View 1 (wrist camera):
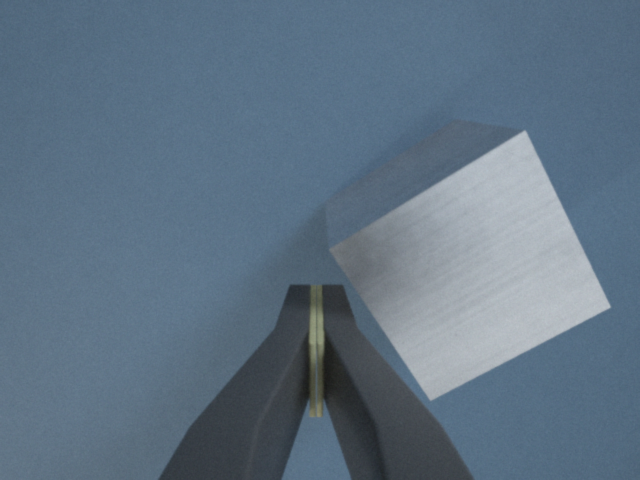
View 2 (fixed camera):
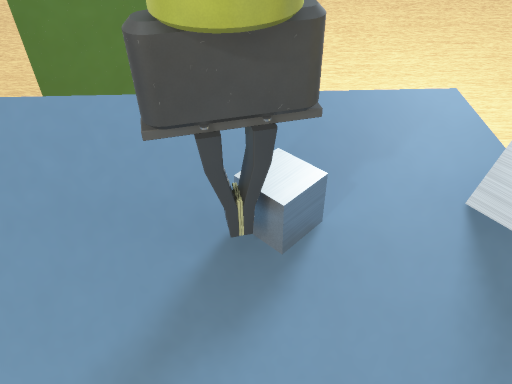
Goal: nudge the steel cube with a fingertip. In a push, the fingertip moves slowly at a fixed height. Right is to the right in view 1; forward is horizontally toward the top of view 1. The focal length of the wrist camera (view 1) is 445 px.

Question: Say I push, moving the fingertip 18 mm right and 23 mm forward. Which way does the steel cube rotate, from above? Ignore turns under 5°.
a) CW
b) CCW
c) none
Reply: a
